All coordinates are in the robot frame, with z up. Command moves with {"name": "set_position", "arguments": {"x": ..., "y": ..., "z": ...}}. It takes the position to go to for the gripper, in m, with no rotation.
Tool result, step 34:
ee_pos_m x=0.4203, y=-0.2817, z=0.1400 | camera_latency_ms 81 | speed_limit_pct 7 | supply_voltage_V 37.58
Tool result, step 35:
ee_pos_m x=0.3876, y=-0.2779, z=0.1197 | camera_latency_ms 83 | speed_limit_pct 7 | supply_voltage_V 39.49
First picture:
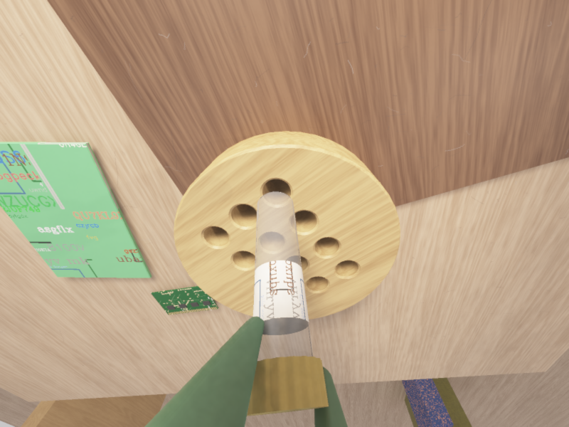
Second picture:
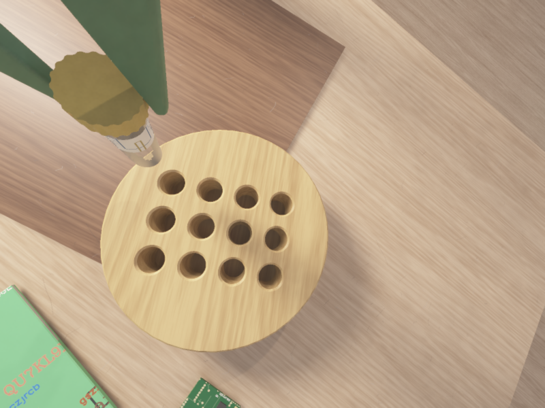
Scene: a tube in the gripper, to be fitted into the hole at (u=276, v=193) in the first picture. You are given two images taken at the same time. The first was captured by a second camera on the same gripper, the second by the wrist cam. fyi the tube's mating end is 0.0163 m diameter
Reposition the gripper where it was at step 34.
{"name": "set_position", "arguments": {"x": 0.4203, "y": -0.2817, "z": 0.1400}}
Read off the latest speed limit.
7%
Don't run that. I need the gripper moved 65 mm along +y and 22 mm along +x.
{"name": "set_position", "arguments": {"x": 0.4096, "y": -0.2129, "z": 0.1197}}
